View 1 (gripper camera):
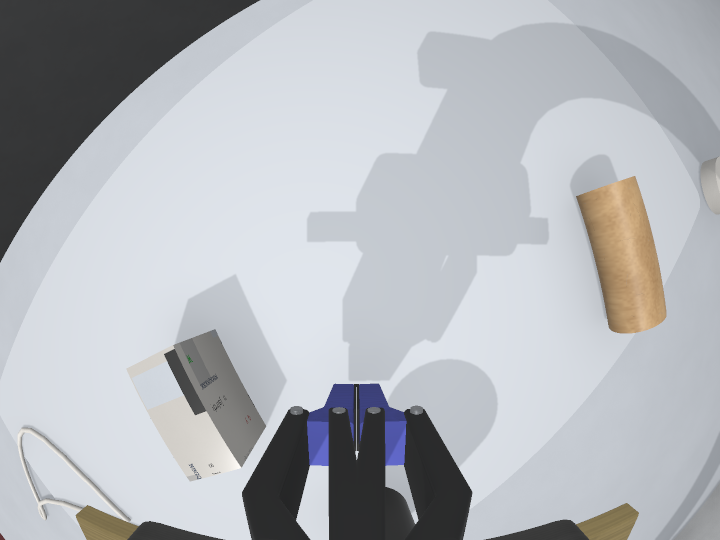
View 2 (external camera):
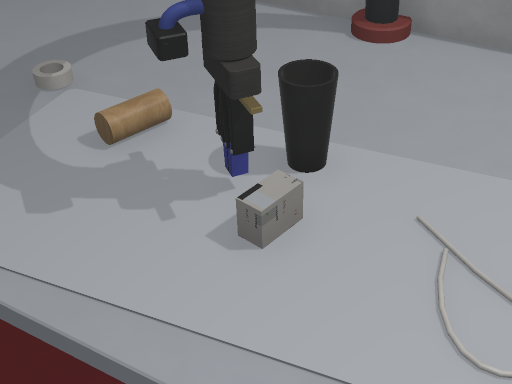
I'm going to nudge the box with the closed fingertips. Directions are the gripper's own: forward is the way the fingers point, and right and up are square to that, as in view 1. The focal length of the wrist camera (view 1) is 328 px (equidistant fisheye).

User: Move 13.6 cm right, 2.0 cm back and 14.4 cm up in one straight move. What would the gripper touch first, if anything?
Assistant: Nothing

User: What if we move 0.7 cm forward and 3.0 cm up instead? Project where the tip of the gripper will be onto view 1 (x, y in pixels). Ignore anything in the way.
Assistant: (356, 337)

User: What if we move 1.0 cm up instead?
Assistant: (356, 383)

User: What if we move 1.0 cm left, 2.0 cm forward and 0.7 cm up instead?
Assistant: (337, 375)
